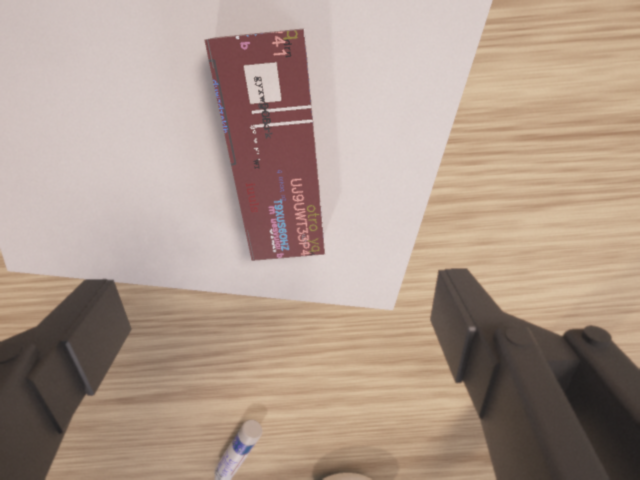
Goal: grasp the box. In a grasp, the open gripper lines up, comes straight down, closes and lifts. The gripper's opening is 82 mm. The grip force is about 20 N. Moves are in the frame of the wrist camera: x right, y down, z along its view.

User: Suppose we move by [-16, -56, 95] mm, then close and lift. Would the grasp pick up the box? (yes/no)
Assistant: yes

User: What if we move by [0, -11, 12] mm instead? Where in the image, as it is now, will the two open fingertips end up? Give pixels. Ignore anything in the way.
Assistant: [144, 261] and [421, 252]

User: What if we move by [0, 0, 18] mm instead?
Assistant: [154, 294] and [415, 286]
